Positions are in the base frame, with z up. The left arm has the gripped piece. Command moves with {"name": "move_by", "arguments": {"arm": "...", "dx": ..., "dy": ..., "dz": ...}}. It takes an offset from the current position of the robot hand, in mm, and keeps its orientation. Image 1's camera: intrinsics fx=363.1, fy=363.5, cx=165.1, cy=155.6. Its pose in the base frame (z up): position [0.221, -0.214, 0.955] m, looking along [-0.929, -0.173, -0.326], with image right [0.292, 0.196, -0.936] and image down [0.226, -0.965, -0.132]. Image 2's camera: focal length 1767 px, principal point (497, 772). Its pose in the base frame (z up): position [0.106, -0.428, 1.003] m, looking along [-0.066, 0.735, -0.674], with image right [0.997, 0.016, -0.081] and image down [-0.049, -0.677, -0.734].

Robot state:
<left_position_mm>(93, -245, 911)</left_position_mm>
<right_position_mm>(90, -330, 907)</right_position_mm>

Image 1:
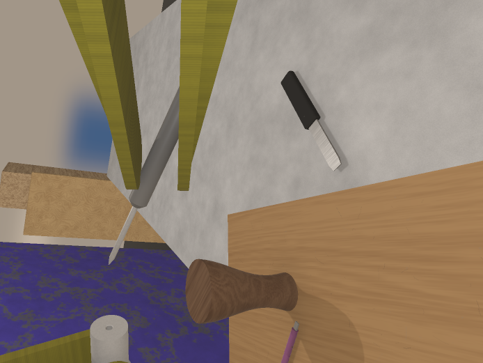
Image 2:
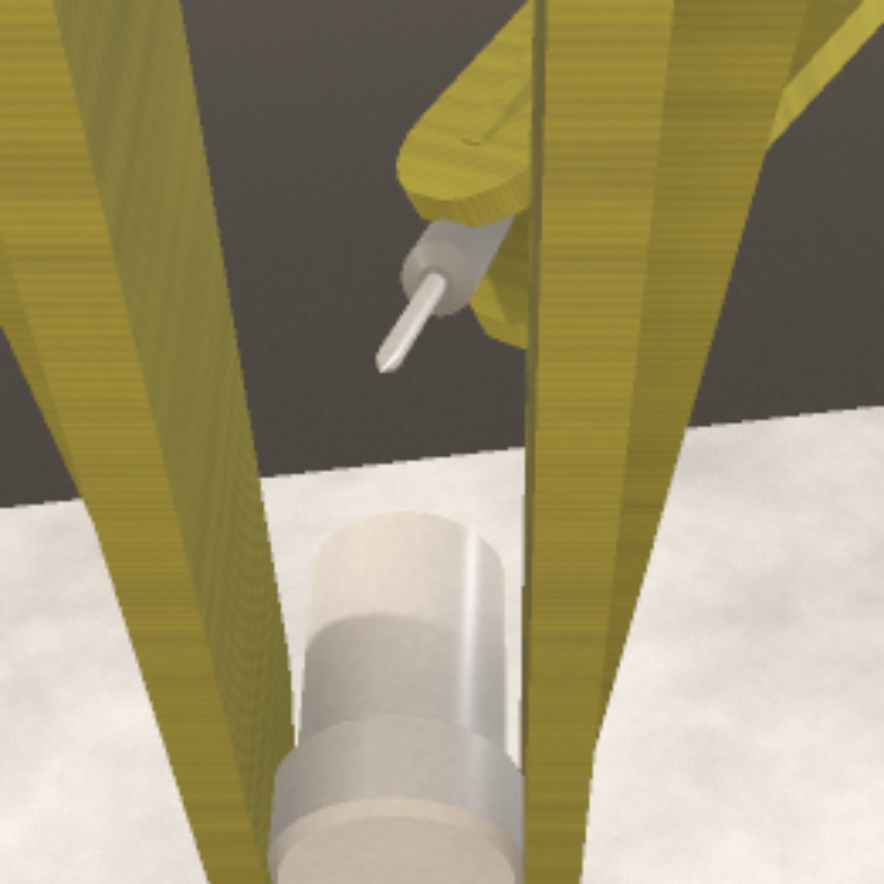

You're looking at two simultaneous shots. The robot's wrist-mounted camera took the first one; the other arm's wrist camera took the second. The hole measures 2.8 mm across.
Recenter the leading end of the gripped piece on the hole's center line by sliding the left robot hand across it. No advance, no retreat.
{"name": "move_by", "arguments": {"arm": "left", "dx": 3, "dy": 0, "dz": 1}}

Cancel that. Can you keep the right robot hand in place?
{"name": "move_by", "arguments": {"arm": "right", "dx": 0, "dy": 0, "dz": 0}}
